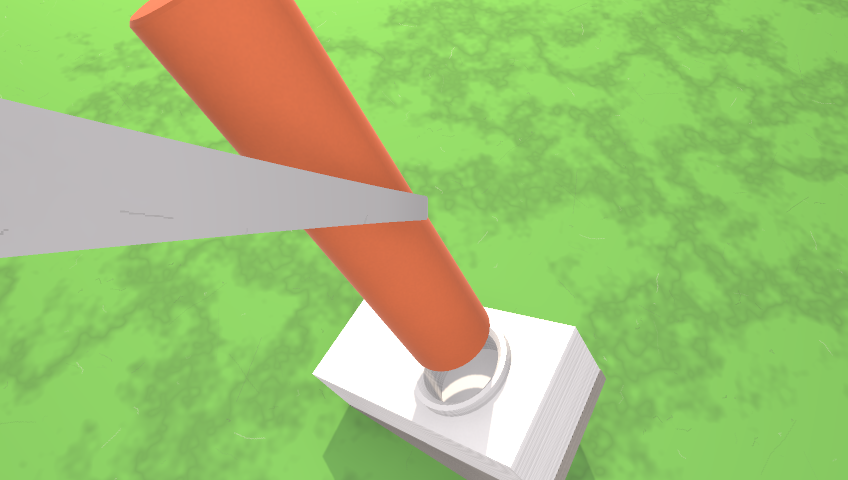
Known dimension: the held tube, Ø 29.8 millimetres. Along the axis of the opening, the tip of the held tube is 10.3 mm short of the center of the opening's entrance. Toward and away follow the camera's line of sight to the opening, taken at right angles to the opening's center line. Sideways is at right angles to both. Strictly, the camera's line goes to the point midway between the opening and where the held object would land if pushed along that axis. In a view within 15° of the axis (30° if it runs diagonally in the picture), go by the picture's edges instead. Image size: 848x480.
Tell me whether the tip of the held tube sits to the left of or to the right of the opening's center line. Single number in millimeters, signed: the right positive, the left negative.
4.4
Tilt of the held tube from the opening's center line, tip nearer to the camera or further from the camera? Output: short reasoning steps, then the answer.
If it were straight, the held tube would be seen about 45° from end-on
It's seen about 41° from end-on
Its back end leans 45 - 41 = 4° nearer to the camera, so its tip points further from the camera
=> further
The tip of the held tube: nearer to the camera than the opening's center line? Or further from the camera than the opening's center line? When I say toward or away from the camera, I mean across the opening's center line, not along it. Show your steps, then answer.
Tip at (449, 333), opening at (457, 360)
Gap along the axis ≈ 10.3 mm
Pushed straight in, it lands at (462, 348)
Its miss has a component of 5.2 px further from the camera
Scale that way ≈ 2.08 px/mm
Offset = 5.2 / 2.08 = 2.5 mm
=> further
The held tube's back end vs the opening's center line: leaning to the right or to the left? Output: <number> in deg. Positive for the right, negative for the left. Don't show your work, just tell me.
2
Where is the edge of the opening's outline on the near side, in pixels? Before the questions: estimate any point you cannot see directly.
(478, 386)
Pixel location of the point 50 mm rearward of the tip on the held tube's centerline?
(382, 240)
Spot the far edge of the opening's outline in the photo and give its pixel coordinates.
(438, 337)
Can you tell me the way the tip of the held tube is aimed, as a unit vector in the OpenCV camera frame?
[0.42, 0.65, 0.63]
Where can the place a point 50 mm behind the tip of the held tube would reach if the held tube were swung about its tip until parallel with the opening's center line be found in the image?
(371, 239)
